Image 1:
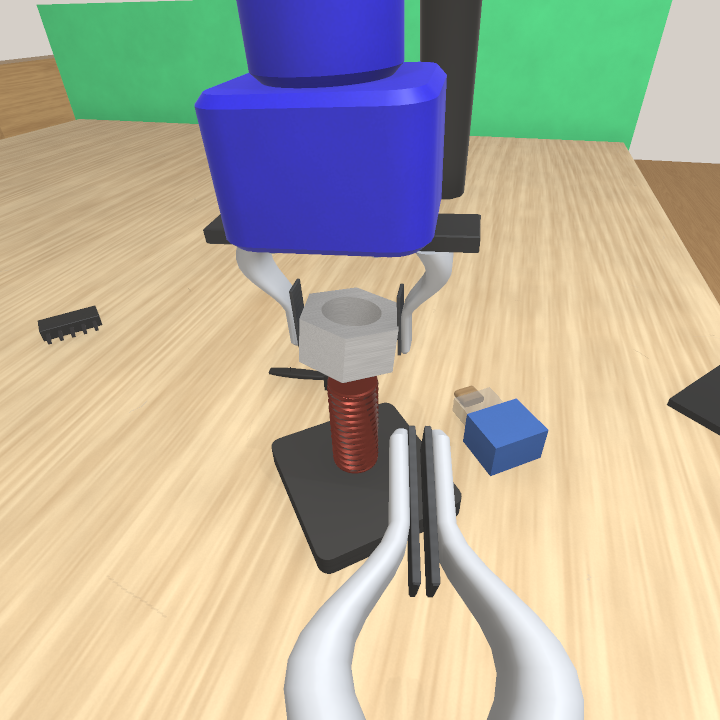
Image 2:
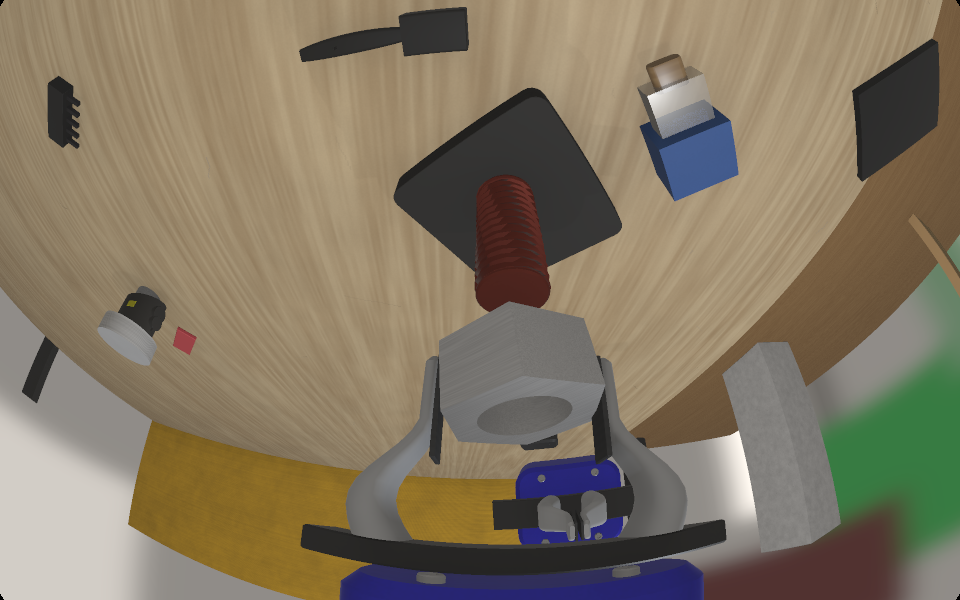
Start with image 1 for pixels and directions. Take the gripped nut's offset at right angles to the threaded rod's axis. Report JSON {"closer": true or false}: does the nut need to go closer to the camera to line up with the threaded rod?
{"closer": false}
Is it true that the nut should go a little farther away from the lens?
Yes
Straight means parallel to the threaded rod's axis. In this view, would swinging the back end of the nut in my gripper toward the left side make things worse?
No
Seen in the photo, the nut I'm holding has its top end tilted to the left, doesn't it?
No
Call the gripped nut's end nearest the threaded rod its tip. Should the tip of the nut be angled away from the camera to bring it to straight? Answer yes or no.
yes
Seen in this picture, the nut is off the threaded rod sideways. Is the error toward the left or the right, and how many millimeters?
Toward the left, 1.2 mm
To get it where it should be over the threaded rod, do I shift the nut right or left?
right
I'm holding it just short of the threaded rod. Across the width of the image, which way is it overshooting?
To the left.
